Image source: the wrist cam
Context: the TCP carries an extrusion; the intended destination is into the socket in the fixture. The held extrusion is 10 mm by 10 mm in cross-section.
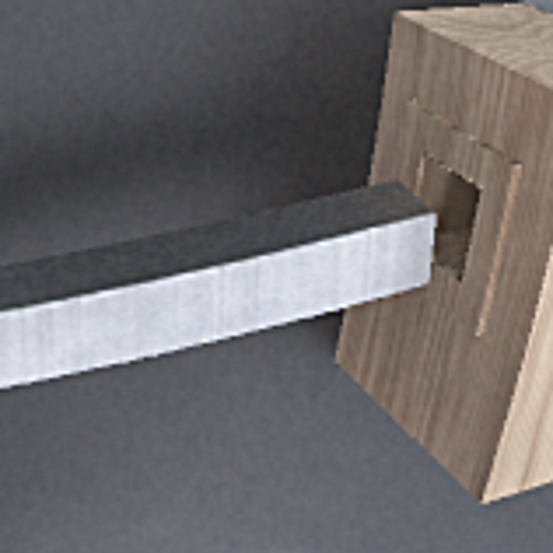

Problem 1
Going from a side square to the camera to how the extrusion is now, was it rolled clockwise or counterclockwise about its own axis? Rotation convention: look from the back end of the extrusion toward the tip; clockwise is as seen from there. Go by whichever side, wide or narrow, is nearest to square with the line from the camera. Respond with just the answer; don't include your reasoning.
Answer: Clockwise
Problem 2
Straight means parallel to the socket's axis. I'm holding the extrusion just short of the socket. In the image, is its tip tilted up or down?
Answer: Up
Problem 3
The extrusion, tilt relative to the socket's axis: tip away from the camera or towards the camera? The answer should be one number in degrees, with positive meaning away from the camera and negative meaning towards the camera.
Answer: -7
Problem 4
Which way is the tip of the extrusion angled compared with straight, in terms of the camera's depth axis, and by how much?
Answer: Toward the camera, 7°
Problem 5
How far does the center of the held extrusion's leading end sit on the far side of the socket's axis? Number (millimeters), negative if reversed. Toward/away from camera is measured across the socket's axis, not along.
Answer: -2
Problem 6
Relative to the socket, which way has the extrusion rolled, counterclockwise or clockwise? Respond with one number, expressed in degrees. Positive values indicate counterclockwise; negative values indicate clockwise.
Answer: -2
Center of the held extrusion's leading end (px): [411, 231]
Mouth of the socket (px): [442, 215]
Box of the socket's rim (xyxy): [408, 155, 478, 277]
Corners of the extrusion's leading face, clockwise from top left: [393, 177], [436, 213], [428, 286], [388, 248]
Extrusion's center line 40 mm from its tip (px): [99, 306]
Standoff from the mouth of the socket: 7 mm
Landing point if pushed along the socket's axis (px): [453, 224]
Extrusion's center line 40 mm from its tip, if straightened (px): [109, 274]
